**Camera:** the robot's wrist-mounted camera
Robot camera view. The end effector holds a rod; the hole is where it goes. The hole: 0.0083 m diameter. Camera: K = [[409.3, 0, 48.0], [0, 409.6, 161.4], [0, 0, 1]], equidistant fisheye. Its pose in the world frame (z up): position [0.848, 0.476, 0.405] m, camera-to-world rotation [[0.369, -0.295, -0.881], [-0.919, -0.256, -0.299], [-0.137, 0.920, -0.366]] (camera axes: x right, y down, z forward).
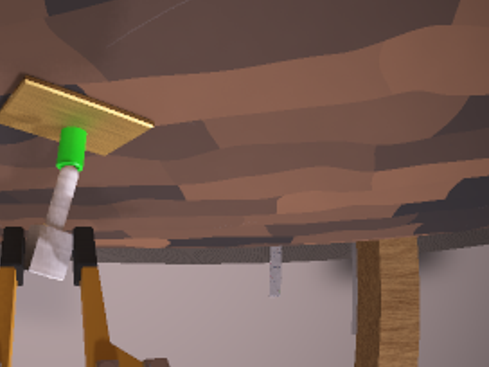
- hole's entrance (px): (69,167)
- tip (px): (71,166)
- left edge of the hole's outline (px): (60,166)
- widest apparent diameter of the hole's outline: 19 px
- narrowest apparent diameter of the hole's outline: 7 px
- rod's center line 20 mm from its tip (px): (58,211)
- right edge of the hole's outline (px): (78,168)
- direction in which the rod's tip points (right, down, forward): [0.28, -0.92, 0.27]
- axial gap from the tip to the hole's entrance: 3.4 mm
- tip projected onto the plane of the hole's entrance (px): (72,158)
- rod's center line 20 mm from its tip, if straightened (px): (65,211)
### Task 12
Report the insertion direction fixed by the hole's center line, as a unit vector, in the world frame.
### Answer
[0.00, 0.00, -1.00]
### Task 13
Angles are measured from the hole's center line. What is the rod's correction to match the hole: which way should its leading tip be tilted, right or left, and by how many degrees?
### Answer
Left, 8 degrees
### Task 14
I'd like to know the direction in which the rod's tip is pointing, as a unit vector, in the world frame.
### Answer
[0.13, -0.10, -0.99]
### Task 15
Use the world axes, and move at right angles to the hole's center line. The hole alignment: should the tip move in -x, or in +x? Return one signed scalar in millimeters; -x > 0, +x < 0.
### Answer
10.6
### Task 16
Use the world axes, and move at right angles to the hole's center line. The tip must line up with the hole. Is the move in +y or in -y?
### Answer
-y
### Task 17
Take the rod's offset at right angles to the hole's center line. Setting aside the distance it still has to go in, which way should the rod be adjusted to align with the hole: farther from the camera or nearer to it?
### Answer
Farther
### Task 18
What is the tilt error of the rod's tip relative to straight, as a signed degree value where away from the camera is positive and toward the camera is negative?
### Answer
-5°
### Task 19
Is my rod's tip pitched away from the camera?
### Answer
No.
